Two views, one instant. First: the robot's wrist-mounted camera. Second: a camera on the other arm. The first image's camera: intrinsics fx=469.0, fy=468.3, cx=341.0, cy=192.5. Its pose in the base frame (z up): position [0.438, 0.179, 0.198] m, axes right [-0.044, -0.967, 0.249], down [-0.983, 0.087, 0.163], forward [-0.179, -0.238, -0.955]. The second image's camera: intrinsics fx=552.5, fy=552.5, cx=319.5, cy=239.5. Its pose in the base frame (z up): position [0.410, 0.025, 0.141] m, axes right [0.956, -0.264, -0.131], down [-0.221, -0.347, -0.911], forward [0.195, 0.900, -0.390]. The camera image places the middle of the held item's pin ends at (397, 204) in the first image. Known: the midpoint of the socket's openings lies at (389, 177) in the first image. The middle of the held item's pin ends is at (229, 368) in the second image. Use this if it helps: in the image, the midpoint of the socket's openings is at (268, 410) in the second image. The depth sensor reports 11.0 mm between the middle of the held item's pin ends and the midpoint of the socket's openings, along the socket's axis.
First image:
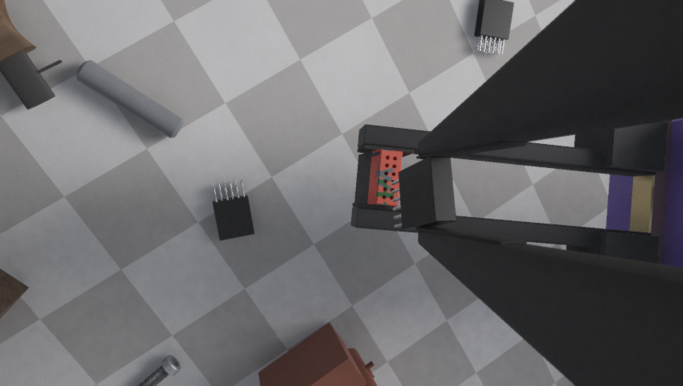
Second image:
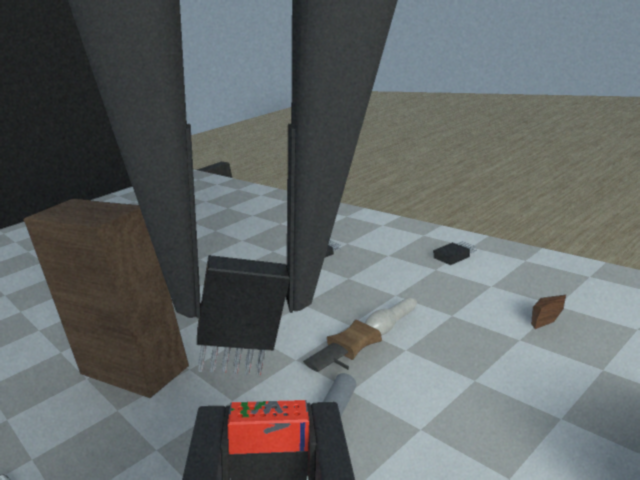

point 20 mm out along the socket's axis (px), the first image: (415, 175)
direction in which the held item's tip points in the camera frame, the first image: [-0.32, 0.17, 0.93]
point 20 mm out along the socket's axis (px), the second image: (268, 334)
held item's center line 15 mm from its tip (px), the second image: (240, 311)
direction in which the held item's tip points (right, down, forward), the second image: [-0.21, 0.89, 0.39]
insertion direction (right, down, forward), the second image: [-0.03, 0.93, 0.37]
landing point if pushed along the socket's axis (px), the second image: (231, 409)
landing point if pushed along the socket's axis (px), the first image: (384, 203)
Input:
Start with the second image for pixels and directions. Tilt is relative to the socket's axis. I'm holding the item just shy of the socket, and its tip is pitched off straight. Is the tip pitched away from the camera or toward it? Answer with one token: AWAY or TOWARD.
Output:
AWAY
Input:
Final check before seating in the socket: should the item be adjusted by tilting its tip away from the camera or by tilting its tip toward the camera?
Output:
It should be adjusted by tilting its tip 3° toward the camera.
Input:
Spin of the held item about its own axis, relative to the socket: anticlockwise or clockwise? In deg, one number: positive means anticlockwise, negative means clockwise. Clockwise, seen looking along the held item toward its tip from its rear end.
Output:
5
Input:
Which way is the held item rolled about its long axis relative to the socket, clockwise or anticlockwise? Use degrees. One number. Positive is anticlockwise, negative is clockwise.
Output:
5
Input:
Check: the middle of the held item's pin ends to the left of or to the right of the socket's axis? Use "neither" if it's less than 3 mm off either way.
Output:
left
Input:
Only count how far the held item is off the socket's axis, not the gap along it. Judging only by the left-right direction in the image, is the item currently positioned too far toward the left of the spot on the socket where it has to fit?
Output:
Yes
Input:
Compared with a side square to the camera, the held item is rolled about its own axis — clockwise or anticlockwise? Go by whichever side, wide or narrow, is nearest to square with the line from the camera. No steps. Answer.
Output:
anticlockwise
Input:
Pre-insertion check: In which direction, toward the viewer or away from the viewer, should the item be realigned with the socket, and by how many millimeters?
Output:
Toward the viewer, 1 mm
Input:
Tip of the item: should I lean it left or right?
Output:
Right.
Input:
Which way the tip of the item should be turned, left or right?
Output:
It should be turned to the right.
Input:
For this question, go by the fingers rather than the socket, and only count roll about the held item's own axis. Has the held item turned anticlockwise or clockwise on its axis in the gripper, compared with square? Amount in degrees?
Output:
0°
